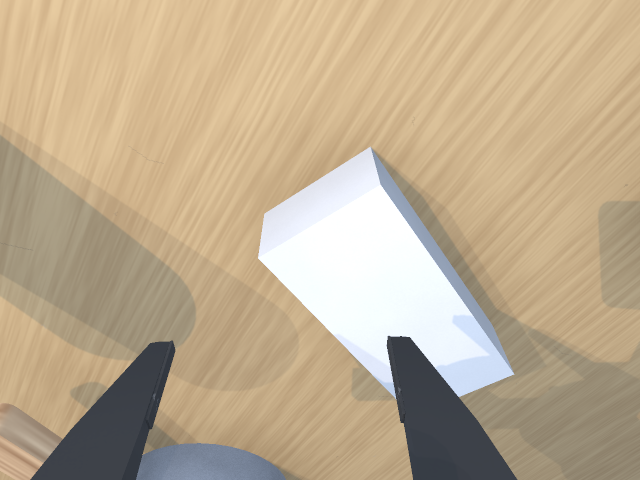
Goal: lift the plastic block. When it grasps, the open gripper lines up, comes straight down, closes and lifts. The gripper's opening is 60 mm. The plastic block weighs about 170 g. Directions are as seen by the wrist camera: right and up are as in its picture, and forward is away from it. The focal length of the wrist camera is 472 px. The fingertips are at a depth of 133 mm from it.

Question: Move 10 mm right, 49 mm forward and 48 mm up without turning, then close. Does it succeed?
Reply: No

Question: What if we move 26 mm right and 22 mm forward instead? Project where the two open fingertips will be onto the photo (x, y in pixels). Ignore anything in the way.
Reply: (274, 330) and (456, 326)

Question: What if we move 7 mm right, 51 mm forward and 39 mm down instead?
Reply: (232, 415) and (386, 411)

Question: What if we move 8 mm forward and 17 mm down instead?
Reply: (182, 396) and (383, 391)

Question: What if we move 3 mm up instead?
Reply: (174, 333) and (387, 328)

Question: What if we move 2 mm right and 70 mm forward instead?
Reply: (230, 308) and (369, 305)

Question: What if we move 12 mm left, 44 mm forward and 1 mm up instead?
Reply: (179, 317) and (339, 313)
